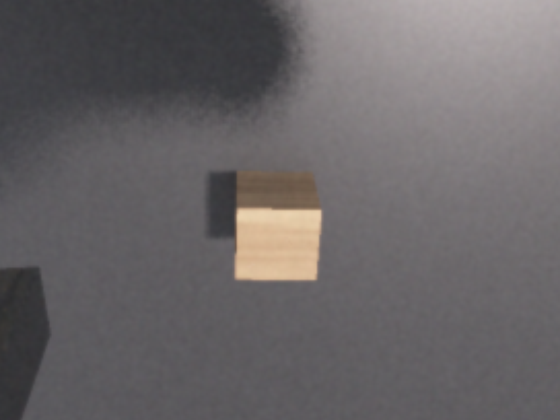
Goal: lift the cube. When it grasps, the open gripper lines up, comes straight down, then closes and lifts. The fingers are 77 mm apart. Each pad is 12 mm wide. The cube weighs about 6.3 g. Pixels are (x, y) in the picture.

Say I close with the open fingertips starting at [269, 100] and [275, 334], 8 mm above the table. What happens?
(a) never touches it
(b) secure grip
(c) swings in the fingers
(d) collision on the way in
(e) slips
b
